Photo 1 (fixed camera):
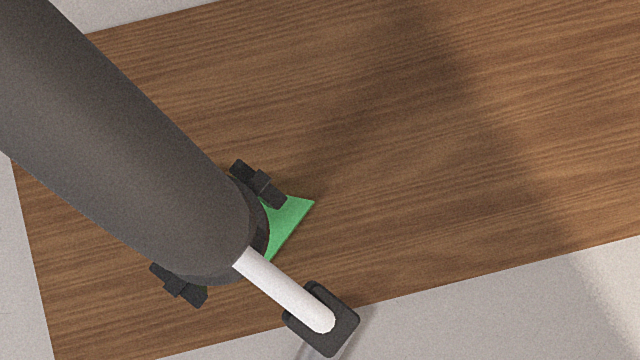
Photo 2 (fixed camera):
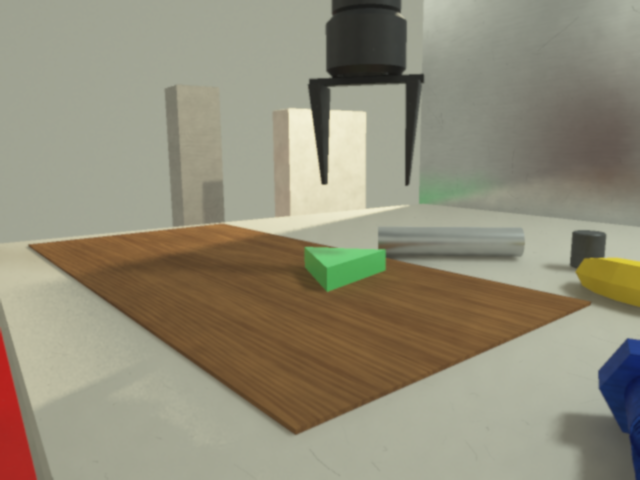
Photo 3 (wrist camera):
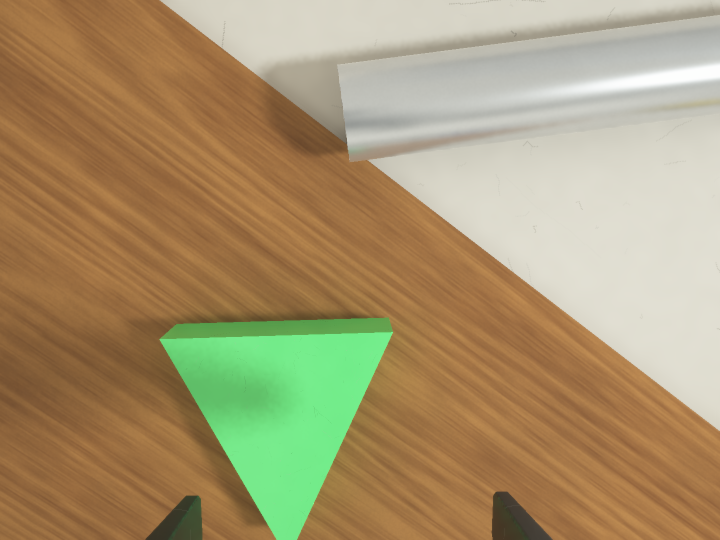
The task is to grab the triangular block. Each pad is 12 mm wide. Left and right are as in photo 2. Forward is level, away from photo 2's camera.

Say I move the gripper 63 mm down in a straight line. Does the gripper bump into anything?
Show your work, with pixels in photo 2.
Path of the gripper's tip: (365, 185) to (364, 260)
Height above the table: 77 mm to 14 mm
After 59 mm, a finger hits the triangular block at (328, 252).
Answer: Yes.
